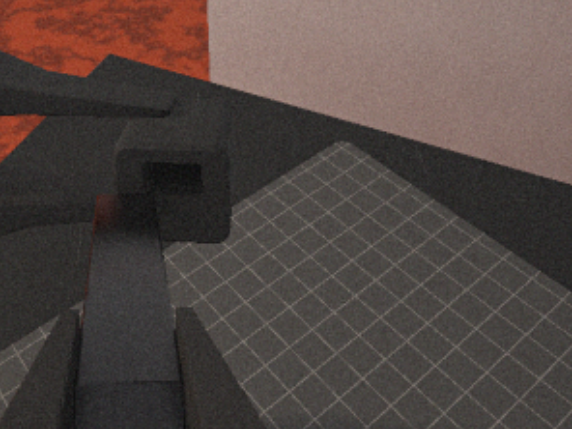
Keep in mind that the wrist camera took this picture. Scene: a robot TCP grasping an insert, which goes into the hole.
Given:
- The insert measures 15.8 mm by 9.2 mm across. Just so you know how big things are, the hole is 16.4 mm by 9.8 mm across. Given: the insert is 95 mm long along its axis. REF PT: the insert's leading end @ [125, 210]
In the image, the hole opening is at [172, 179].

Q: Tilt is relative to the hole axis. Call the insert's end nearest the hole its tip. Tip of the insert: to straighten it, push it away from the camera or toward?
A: Toward

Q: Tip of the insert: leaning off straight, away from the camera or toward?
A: Away

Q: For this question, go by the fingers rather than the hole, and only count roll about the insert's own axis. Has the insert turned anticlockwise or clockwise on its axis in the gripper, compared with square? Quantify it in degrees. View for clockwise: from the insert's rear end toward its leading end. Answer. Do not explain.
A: 0°

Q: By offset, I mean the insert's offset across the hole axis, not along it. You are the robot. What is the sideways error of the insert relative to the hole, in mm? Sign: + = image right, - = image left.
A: -9.2 mm

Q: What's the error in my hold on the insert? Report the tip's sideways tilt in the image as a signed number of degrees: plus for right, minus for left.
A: -7°

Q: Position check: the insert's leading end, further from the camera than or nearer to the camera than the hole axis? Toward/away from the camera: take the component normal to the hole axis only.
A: Further

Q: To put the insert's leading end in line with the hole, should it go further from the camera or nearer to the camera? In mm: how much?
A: 12.3 mm nearer

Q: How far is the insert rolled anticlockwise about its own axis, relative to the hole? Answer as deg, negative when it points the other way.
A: 0

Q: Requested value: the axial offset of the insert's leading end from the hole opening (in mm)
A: 2.1

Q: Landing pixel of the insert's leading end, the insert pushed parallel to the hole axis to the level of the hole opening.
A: [127, 206]

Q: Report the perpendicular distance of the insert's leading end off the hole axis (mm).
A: 15.3
